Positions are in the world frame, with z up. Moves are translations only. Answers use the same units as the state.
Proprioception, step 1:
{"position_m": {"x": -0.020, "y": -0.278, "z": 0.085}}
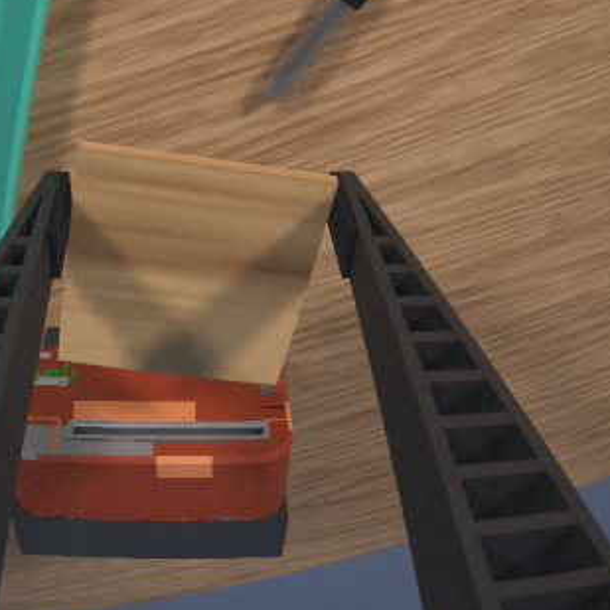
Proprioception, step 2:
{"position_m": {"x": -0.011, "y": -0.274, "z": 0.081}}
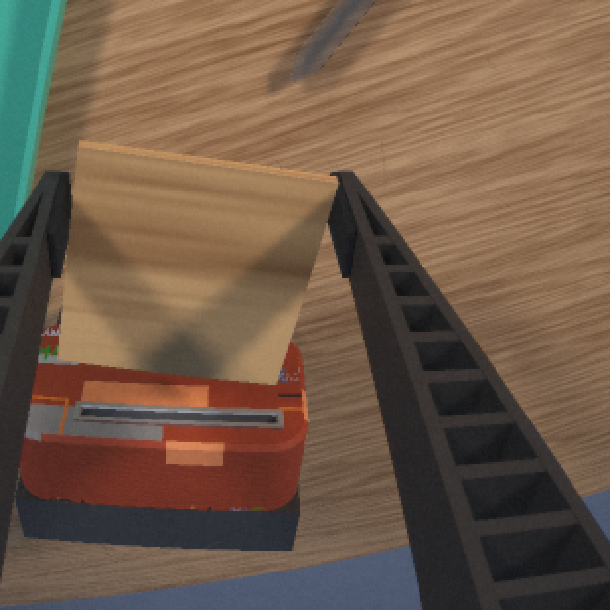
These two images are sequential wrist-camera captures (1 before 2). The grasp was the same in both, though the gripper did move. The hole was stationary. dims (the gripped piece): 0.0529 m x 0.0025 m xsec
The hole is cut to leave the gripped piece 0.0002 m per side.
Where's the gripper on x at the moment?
-0.011
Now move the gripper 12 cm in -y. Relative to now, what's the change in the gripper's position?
{"x": 0.000, "y": -0.120, "z": 0.000}
